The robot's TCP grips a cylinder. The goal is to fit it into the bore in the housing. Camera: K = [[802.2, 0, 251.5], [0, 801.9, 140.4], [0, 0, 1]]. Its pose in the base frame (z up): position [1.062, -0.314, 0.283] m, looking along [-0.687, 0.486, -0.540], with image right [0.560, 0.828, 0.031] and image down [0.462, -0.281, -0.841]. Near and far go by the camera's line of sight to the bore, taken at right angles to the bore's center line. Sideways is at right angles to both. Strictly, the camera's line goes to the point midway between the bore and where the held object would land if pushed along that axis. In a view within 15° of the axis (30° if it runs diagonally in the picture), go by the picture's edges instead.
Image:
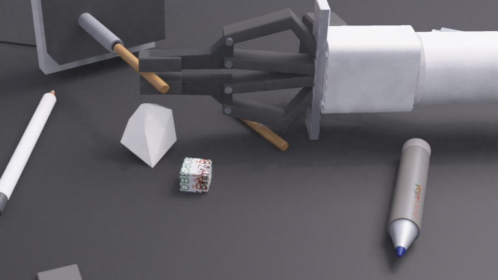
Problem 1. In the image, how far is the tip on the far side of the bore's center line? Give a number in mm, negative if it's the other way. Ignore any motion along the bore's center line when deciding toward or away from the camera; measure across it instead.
-1

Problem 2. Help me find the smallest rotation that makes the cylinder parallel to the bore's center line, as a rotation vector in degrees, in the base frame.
[0, 0, 0]

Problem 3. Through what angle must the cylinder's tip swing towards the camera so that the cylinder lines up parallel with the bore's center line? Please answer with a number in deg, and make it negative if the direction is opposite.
0
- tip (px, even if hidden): [117, 47]
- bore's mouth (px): [116, 47]
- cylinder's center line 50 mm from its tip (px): [153, 79]
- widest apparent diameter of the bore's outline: 11 px
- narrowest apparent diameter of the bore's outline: 9 px
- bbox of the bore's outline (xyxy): [111, 42, 121, 52]
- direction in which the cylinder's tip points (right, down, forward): [-0.56, -0.46, 0.69]
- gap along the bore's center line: 2 mm
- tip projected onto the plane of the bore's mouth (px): [116, 46]
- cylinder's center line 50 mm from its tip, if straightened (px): [153, 78]
